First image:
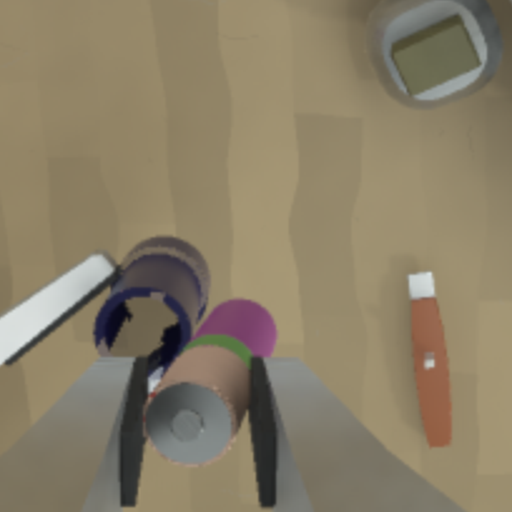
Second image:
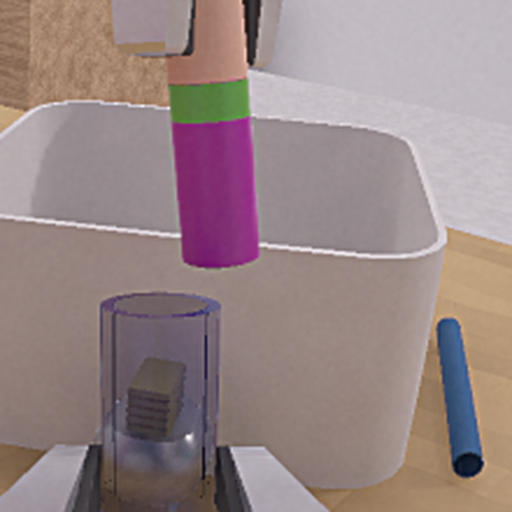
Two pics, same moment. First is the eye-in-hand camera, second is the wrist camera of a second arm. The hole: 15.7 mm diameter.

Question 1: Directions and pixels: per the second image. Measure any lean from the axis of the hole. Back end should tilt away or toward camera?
away

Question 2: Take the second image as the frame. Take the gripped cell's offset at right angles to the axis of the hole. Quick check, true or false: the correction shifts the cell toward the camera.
True

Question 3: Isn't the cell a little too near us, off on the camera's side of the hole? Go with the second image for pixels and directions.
No

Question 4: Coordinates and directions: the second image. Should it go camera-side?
Yes.

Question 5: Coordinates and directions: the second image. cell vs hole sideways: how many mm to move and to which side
10.5 mm, left

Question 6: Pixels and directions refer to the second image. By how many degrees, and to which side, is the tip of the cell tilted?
4.9° to the right

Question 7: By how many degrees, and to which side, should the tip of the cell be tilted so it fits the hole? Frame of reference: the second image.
4.9° to the left

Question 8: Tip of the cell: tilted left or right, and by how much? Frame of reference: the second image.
Right by 4.9°
